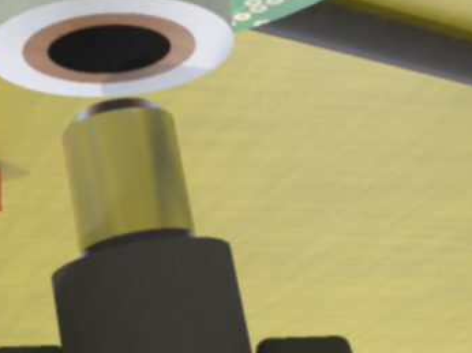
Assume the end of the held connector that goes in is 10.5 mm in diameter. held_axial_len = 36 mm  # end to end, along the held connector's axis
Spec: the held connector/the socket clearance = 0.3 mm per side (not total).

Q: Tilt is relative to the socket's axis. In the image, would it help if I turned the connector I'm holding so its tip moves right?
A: Yes

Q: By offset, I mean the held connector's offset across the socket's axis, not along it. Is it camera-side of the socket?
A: No.

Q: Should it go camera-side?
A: Yes.

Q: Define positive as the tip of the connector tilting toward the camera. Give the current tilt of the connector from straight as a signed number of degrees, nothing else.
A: 3
